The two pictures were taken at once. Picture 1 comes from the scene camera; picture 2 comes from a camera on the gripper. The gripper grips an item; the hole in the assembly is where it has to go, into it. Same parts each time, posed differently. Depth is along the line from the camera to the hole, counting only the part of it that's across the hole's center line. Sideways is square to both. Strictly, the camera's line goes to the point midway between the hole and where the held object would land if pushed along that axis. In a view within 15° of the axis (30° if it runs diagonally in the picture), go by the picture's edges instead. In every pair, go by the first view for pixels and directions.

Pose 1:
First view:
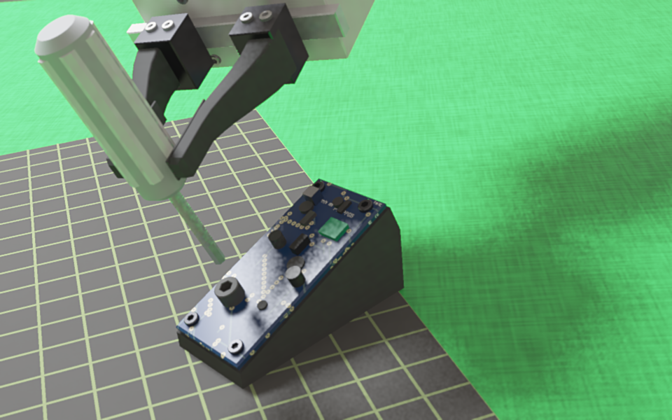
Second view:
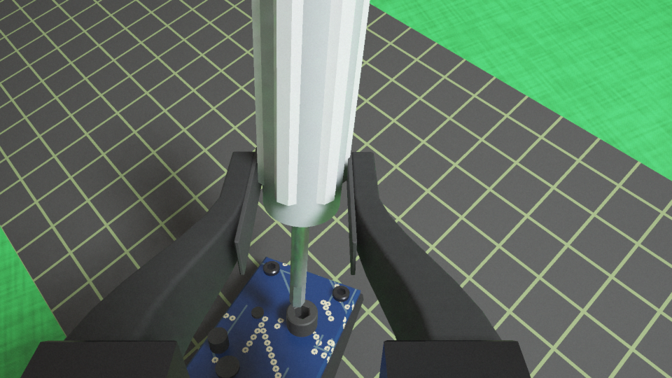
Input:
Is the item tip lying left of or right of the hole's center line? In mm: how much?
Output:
Right, 4 mm

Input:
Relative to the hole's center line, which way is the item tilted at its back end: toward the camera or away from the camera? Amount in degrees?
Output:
Away, 2°

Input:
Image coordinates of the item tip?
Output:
(220, 260)

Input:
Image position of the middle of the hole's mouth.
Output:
(225, 286)

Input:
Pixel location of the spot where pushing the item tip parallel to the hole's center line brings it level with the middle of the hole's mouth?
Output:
(232, 278)

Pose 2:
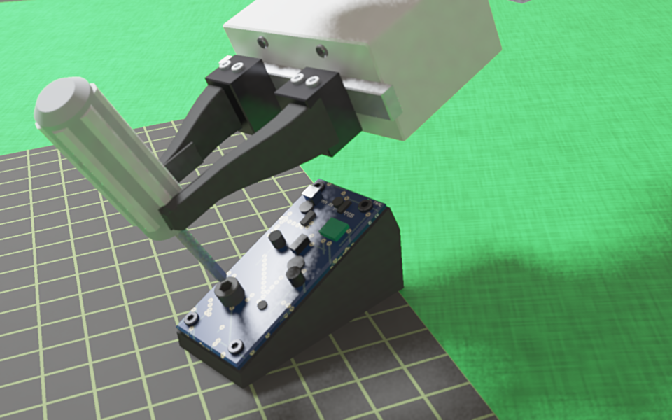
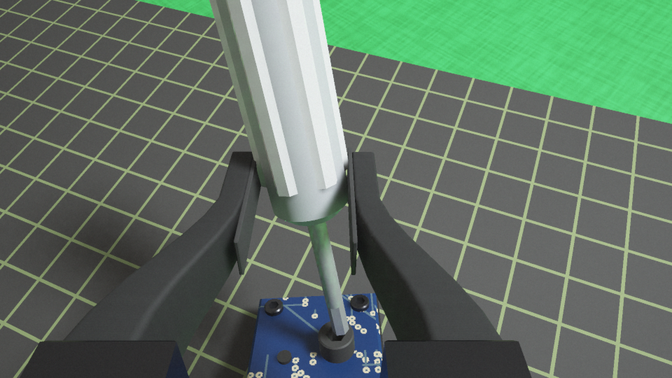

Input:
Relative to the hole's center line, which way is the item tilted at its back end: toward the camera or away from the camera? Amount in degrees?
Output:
Toward, 8°

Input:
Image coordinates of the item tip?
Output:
(222, 277)

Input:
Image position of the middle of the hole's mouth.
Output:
(225, 286)

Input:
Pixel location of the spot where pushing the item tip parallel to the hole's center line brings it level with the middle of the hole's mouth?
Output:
(225, 282)

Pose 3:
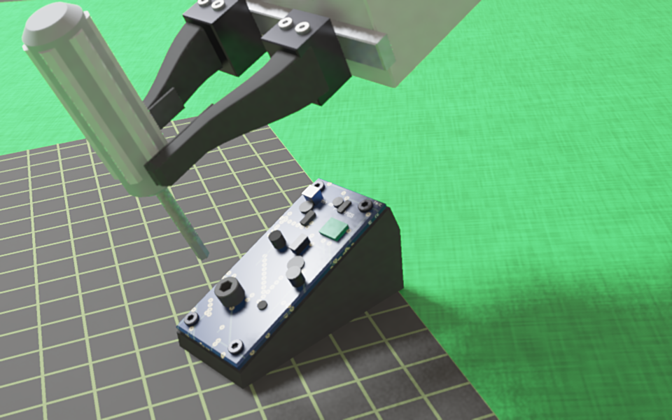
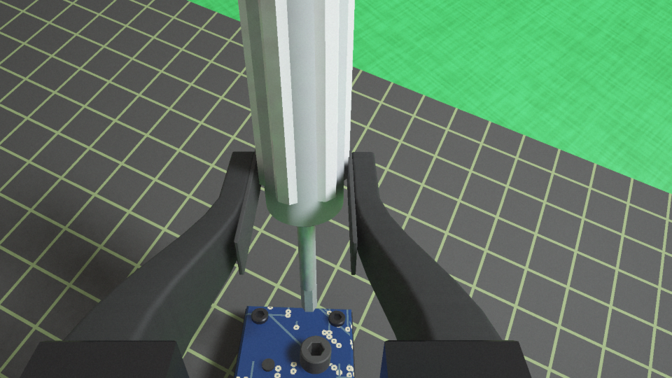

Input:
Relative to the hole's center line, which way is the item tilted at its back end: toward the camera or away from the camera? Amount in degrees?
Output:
Toward, 3°

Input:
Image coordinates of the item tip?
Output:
(204, 256)

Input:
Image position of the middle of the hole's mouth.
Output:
(225, 286)

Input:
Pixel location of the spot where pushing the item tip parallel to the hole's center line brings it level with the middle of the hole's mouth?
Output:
(228, 290)

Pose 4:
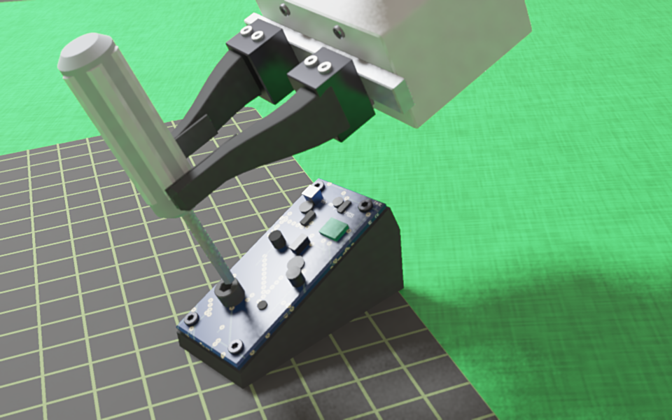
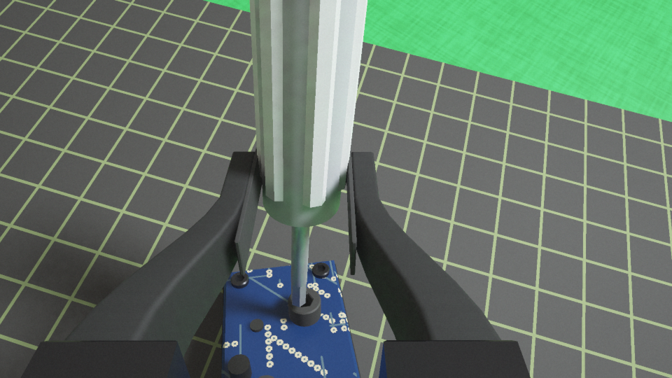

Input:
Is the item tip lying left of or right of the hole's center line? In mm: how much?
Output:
Right, 2 mm

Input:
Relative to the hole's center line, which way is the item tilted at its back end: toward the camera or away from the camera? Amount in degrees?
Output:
Away, 4°

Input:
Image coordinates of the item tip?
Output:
(229, 280)

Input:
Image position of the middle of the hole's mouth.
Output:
(225, 286)

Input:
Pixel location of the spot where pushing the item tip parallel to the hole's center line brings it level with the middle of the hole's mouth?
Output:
(232, 284)

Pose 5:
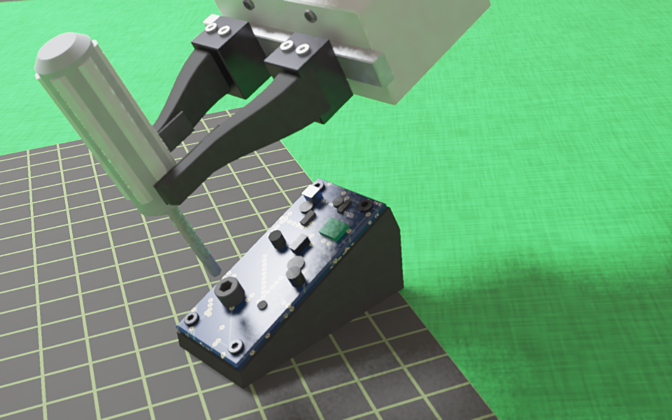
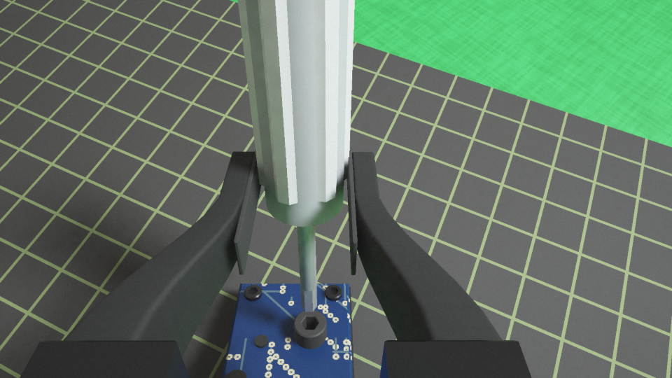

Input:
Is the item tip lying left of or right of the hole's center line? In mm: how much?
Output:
0 mm

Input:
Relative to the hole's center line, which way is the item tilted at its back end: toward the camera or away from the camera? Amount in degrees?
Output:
0°

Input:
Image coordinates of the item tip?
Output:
(216, 273)

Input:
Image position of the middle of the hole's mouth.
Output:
(225, 286)

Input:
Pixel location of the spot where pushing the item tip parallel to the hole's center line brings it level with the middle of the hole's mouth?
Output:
(225, 286)

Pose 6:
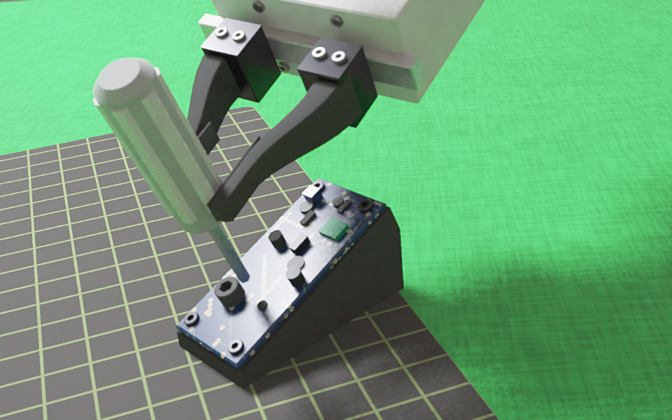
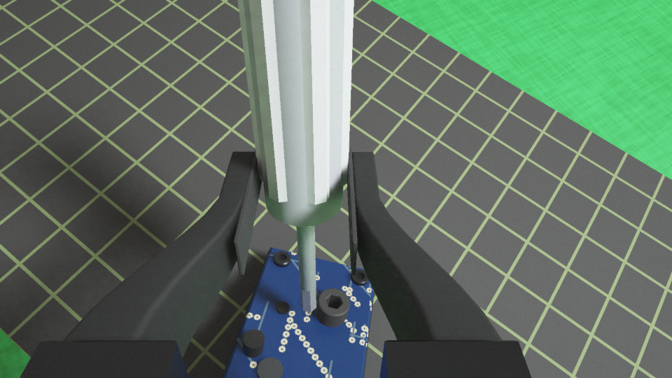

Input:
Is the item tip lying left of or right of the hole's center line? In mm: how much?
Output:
Right, 7 mm

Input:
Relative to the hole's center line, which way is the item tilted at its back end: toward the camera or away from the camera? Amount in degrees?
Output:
Toward, 9°

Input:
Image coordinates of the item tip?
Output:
(245, 278)

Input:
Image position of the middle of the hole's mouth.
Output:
(225, 286)

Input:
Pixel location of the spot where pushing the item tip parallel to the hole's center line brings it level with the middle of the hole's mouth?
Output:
(247, 282)
